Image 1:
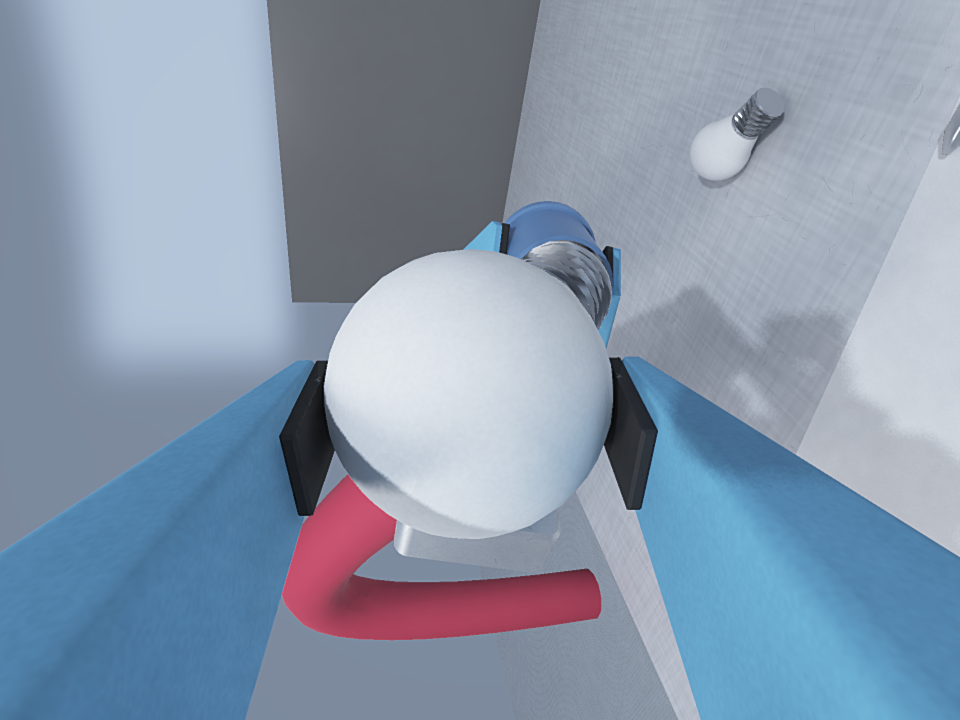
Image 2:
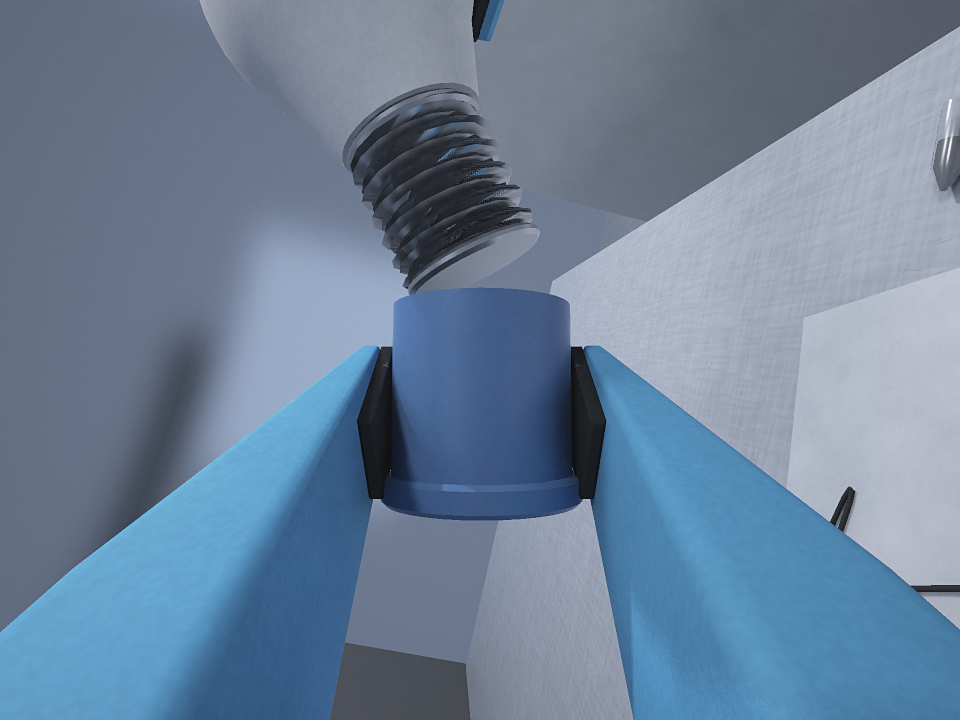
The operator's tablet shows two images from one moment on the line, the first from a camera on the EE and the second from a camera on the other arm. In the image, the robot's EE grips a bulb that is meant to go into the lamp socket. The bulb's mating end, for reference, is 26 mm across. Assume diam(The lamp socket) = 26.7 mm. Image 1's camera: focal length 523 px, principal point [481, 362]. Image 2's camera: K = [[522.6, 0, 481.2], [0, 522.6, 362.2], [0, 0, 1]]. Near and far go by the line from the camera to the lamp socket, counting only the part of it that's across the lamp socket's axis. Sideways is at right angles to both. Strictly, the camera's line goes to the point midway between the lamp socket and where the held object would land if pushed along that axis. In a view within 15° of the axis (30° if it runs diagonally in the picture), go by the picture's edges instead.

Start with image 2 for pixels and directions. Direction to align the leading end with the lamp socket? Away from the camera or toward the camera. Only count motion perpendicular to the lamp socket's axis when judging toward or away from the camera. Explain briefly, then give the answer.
Image 2: leading end at [476, 268], lamp socket at [481, 308]
Image 1: leading end at [562, 290], lamp socket at [558, 288]
Let g be the gap along the axis, d the offset away from image 2's camera, and s the offset to the right in image 2
s ≈ -0.9 mm
In image 2 it looks 6.8 mm out along the axis: 0.98 g - 0.2 d = 6.8
In image 1 it looks 0.7 mm out along the axis: 0.41 g - 0.73 d + 0.55 s = 0.7
Solving: g = 7.5 mm, d = 2.6 mm
=> toward

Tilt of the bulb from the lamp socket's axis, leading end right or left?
right

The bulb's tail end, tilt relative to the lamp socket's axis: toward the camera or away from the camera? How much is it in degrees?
3° toward
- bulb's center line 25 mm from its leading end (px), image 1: [529, 326]
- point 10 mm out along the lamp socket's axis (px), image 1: [564, 303]
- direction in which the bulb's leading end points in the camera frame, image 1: [0.41, -0.42, 0.81]
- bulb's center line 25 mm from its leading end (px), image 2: [414, 140]
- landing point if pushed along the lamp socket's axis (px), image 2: [476, 311]
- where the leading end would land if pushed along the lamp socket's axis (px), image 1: [558, 279]
